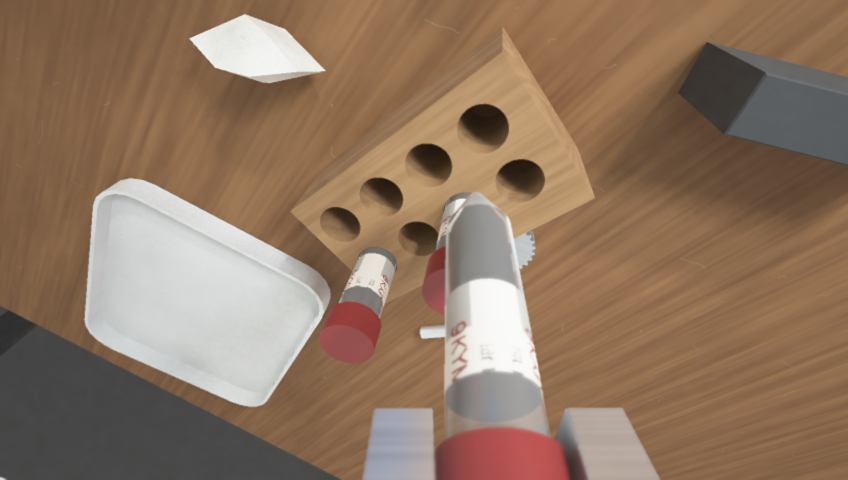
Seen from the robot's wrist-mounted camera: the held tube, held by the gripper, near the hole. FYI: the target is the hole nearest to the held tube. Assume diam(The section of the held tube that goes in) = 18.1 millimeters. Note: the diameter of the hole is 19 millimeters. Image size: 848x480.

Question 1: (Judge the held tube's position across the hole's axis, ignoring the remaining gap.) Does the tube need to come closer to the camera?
Yes.
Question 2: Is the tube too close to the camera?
No.
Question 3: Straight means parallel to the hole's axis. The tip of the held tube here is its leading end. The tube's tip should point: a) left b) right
b
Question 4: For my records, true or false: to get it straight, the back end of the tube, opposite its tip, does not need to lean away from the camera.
True
